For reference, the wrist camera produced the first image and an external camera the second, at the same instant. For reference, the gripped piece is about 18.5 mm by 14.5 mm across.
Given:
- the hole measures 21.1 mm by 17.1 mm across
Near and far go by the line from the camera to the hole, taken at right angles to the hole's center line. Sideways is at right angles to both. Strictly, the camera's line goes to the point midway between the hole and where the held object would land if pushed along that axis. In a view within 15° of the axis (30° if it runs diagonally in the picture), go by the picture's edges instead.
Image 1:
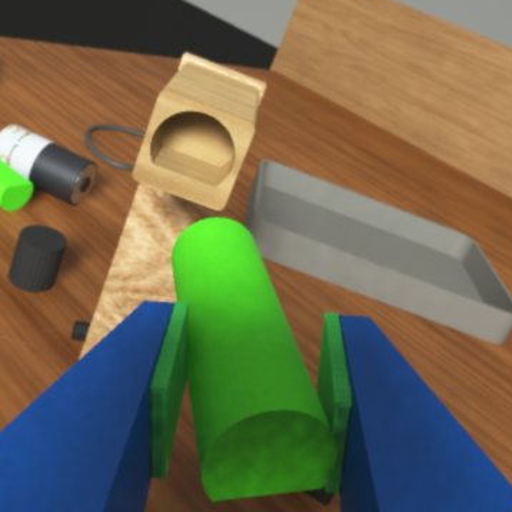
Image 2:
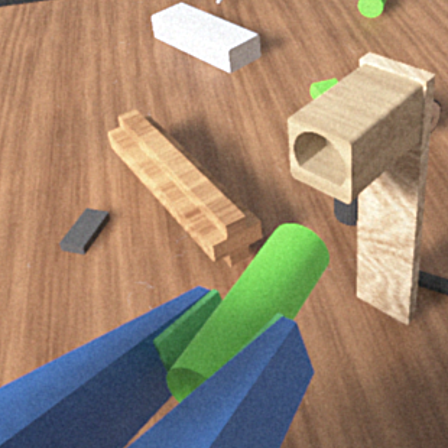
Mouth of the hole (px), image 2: (319, 160)

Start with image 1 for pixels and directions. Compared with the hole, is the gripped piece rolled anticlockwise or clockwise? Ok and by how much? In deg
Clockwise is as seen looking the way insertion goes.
Anticlockwise, 17.8 degrees
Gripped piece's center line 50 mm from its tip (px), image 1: (262, 434)
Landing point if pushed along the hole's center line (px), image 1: (224, 209)
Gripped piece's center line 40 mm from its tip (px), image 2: (232, 348)
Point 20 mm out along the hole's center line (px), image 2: (278, 193)
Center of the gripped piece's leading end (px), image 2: (300, 249)
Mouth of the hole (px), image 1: (192, 152)

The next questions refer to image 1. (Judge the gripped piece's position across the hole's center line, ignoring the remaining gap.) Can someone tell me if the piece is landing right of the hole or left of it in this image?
It's landing right of it.
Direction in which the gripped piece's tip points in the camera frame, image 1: [-0.18, -0.36, 0.92]
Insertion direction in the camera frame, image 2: [0.65, -0.47, 0.60]
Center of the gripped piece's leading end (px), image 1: (214, 256)

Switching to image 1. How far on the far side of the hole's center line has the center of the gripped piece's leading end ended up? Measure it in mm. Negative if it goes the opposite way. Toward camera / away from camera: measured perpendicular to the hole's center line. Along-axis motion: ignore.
12.2

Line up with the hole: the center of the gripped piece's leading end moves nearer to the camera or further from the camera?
Nearer
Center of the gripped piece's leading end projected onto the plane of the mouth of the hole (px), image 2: (351, 203)

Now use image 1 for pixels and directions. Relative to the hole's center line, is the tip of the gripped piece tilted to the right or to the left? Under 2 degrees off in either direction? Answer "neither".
Left
